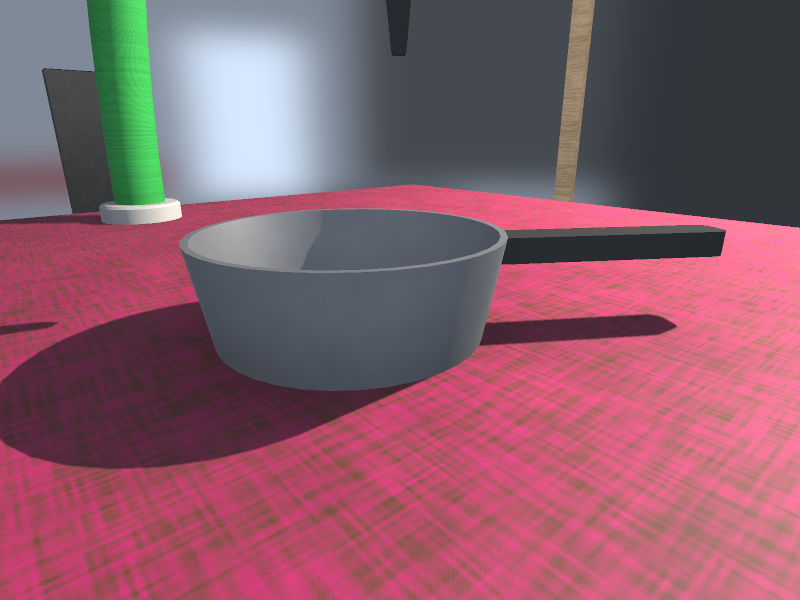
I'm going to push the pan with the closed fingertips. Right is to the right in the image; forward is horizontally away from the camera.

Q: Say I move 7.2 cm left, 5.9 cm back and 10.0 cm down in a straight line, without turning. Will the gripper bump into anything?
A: No
